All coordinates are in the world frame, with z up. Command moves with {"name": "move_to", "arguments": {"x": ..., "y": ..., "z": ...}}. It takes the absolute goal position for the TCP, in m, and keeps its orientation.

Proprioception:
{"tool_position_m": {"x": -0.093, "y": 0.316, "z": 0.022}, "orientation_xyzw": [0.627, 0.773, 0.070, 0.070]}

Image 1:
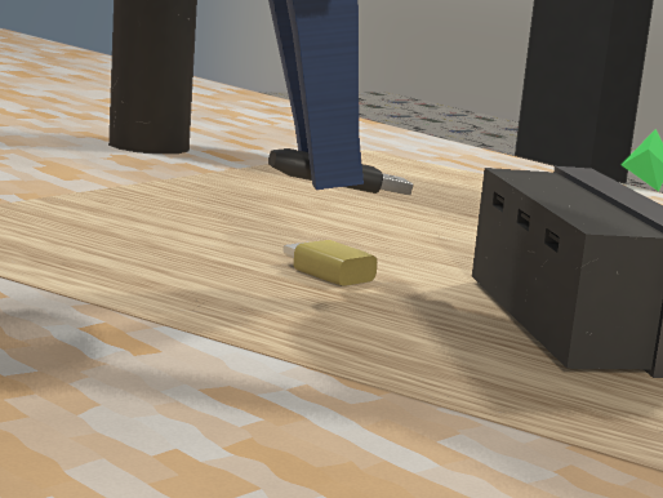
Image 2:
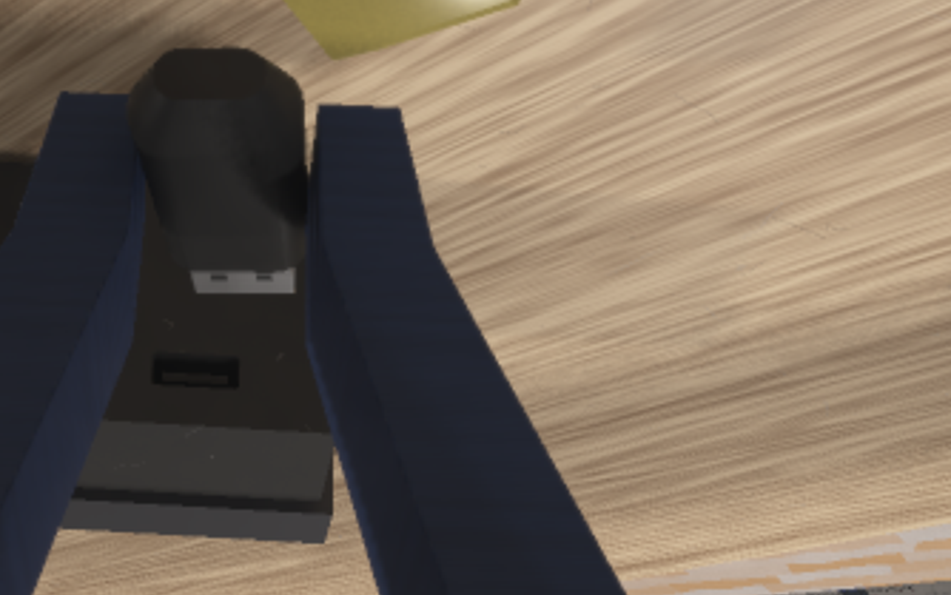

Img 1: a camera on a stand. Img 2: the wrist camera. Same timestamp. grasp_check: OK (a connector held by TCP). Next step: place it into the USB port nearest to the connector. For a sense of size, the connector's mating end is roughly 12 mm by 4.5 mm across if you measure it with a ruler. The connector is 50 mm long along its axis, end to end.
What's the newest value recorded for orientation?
[0.627, 0.773, 0.070, 0.070]
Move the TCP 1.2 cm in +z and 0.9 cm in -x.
{"name": "move_to", "arguments": {"x": -0.102, "y": 0.316, "z": 0.034}}
